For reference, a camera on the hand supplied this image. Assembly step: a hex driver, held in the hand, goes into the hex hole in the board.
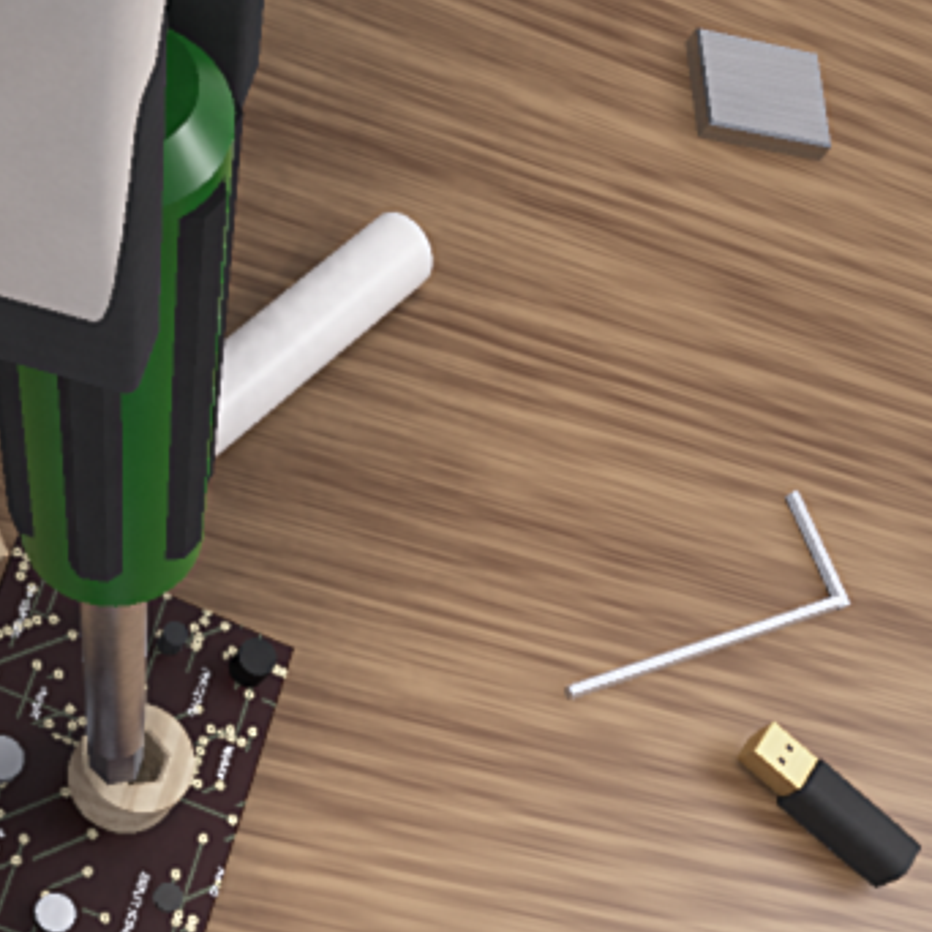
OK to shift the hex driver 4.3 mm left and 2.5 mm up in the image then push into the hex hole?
Not yet. That move goes the wrong way. Swing the hex driver's rear end 14° right and 6° down in the image, pivoting on its tip. Move the hex driver 4.3 mm right and 2.5 mm up in the image. Then push it straight in.
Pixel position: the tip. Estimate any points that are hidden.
(116, 762)
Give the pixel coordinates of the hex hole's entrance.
(139, 757)
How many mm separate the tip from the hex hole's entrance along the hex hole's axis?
3.2 mm
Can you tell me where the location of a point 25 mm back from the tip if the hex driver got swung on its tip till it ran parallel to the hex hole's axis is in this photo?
(157, 704)
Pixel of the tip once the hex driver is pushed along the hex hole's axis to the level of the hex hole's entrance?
(111, 769)
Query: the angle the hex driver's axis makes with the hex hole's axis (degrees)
15
